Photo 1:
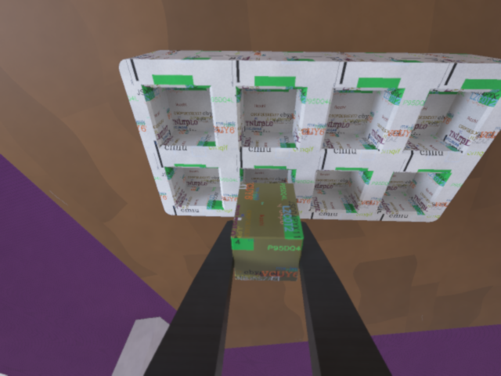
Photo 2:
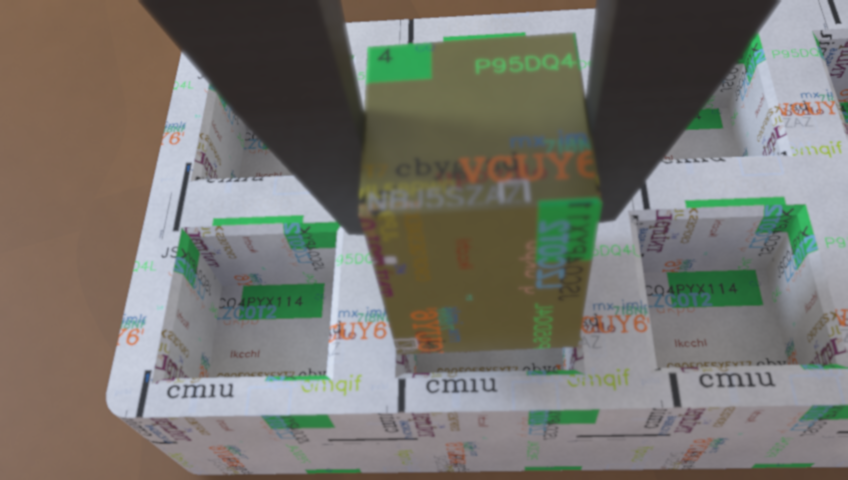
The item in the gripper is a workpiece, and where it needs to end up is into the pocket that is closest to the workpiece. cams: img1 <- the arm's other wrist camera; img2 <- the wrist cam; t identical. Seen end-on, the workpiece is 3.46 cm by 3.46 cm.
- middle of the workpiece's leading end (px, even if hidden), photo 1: (266, 203)
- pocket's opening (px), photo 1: (266, 191)
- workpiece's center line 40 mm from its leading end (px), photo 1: (266, 248)
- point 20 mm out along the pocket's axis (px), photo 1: (267, 209)
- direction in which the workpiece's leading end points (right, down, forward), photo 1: [0.03, -0.56, 0.83]
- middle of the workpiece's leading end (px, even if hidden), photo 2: (482, 274)
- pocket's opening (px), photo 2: (486, 291)
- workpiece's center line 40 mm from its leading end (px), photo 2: (476, 149)
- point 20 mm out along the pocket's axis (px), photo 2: (484, 245)
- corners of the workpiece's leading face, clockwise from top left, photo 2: (402, 211), (557, 203), (574, 345), (400, 353)
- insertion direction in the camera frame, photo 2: [0.09, 0.51, 0.86]
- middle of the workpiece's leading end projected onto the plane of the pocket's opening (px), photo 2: (484, 299)
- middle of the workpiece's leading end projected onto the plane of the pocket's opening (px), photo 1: (266, 193)
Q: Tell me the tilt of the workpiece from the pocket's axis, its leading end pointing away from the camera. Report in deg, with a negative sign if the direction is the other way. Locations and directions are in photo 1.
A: 2
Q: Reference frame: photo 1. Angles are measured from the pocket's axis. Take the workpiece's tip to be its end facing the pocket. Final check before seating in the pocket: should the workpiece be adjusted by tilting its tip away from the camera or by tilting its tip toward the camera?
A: It should be adjusted by tilting its tip 2° toward the camera.
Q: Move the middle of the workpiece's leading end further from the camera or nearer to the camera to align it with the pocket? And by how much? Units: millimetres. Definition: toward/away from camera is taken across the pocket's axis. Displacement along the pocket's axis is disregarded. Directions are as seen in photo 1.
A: nearer, 1.9 mm
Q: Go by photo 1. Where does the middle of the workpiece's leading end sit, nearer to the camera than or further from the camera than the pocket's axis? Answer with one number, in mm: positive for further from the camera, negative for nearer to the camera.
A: 1.9
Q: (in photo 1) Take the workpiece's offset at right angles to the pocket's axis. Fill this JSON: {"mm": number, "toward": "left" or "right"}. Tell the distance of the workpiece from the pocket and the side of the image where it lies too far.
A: {"mm": 0.6, "toward": "left"}
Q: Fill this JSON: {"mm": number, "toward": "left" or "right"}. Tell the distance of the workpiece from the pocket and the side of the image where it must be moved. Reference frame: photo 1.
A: {"mm": 0.6, "toward": "right"}
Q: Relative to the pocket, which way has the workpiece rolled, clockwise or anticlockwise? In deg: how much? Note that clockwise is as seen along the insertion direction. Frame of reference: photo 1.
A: anticlockwise, 1°
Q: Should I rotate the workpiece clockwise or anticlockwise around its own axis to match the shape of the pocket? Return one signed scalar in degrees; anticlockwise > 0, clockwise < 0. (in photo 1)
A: -1
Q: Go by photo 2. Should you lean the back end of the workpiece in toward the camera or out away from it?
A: toward
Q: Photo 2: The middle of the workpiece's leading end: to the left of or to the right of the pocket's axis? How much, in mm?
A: left, 0.6 mm
